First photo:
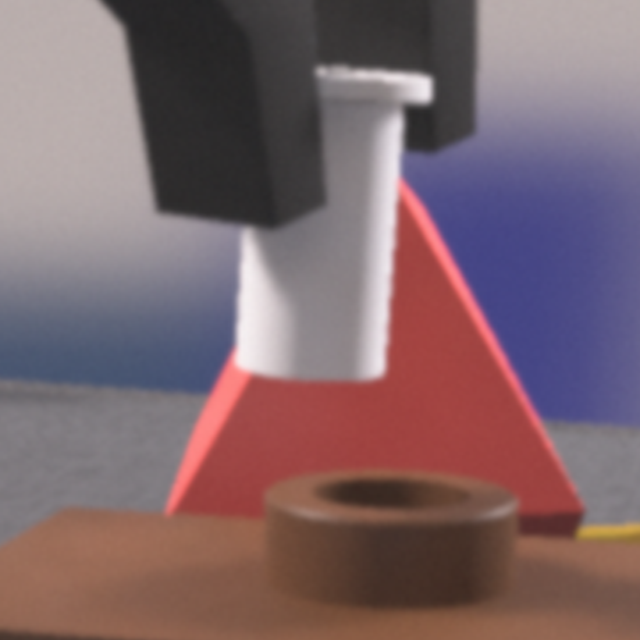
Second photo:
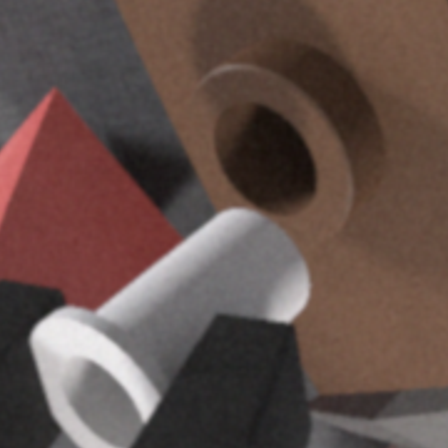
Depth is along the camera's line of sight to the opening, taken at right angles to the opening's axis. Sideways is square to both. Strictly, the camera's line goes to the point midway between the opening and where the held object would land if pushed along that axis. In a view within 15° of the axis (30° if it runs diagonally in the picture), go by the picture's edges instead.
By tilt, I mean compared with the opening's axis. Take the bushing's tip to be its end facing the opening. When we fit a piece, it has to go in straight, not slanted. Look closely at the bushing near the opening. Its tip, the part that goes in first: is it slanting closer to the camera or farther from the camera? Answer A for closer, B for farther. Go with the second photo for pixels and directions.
B

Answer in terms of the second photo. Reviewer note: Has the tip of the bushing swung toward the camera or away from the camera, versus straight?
The tip has swung 2.5° away from the camera.

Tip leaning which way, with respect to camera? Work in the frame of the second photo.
Away from the camera.

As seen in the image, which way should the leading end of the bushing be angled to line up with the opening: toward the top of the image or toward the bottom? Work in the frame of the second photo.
top

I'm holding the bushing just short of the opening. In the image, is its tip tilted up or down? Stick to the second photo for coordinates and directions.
Down

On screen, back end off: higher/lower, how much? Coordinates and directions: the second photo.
Higher, 2.3°

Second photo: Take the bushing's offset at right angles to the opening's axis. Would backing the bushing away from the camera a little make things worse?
No

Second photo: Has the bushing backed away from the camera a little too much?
No

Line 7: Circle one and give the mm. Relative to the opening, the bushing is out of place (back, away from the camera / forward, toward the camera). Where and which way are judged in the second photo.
Forward, toward the camera, 1.2 mm

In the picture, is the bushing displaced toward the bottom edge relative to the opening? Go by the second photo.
Yes

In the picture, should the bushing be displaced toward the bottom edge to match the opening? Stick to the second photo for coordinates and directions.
No
